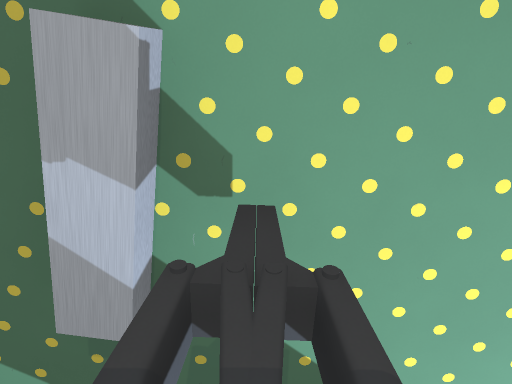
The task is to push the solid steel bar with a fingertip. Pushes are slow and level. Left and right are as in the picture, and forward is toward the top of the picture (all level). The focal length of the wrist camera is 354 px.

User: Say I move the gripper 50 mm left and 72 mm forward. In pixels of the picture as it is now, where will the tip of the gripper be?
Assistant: (100, 25)

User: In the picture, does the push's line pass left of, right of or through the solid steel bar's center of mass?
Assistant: Right of it

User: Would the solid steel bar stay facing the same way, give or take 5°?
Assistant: No
